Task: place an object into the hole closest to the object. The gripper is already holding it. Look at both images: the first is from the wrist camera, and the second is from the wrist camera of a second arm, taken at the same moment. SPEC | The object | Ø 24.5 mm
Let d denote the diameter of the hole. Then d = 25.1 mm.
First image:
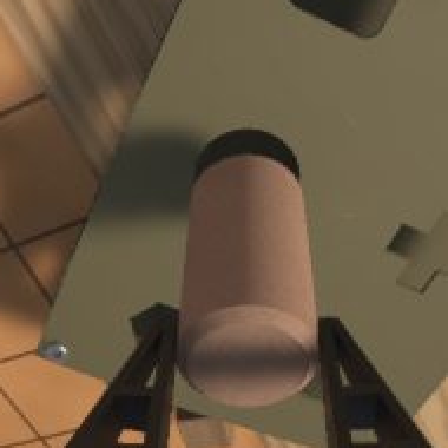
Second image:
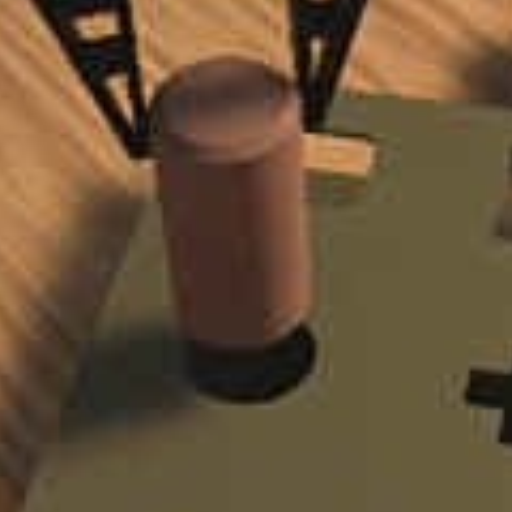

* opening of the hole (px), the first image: x=247, y=177
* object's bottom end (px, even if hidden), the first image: x=247, y=198
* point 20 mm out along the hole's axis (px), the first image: x=247, y=221
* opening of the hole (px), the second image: x=249, y=353
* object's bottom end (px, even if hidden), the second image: x=242, y=302
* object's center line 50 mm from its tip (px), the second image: x=223, y=102
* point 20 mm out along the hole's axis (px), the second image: x=241, y=277
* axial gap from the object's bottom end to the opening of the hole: 12 mm
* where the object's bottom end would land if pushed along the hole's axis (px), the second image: x=247, y=348
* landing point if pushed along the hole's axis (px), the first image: x=246, y=172
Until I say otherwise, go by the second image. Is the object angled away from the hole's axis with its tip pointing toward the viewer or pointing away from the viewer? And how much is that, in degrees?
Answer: away, 4°
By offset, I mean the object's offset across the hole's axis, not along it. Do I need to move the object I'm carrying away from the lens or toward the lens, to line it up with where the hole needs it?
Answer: I need to move it toward the lens.
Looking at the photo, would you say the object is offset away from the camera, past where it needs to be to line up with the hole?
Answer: Yes
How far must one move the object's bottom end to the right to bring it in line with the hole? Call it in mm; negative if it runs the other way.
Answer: 0
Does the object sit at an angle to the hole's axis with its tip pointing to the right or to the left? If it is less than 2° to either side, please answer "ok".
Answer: ok
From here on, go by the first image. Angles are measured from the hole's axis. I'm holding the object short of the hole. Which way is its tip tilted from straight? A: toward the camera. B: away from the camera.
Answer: A
